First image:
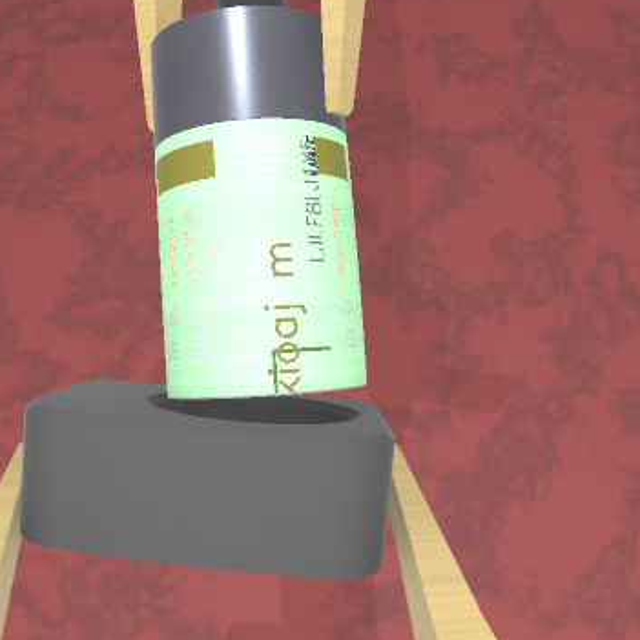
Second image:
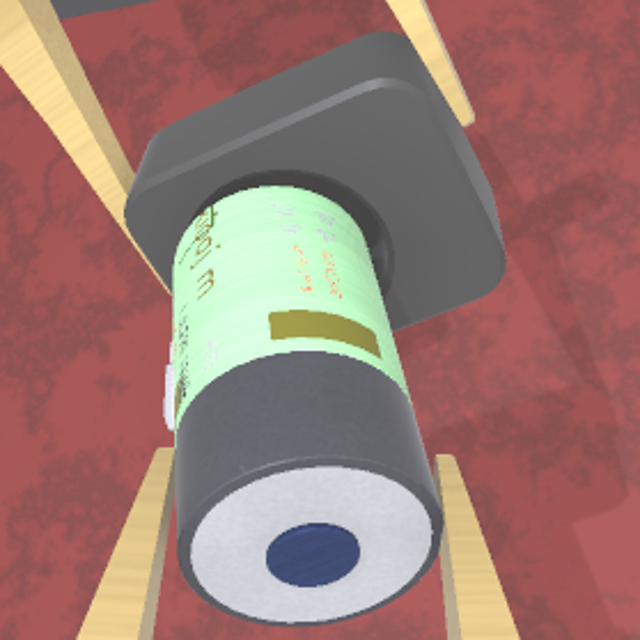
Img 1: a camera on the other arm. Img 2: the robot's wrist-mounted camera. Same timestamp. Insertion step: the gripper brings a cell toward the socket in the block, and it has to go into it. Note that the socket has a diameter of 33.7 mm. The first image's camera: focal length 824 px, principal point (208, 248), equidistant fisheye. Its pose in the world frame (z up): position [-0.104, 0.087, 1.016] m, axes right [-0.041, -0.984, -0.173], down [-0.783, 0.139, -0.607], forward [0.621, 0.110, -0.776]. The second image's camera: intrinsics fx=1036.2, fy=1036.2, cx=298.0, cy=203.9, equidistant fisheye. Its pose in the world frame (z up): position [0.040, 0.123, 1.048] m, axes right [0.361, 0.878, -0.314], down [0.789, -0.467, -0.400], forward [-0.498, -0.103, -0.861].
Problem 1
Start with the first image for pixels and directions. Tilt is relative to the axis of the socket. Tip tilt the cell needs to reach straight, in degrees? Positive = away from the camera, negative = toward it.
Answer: +5°
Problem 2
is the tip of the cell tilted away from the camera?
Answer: no
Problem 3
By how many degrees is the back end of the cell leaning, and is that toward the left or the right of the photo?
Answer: 8°, toward the left.
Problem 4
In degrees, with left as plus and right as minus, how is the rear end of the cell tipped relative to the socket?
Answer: +8°
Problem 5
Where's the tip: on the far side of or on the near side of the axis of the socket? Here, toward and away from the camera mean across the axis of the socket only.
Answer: Near side
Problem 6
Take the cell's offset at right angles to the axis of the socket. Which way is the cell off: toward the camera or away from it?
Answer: Toward the camera, 1.4 mm.
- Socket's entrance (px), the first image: (253, 406)
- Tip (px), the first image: (267, 393)
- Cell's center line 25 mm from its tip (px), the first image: (257, 243)
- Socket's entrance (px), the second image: (288, 262)
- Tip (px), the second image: (271, 270)
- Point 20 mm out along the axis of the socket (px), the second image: (279, 335)
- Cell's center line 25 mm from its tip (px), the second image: (285, 365)
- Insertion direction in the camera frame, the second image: [0.06, -0.51, 0.86]
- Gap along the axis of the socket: 0.0026 m
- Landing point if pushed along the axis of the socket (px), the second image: (272, 261)
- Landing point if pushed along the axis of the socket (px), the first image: (266, 408)
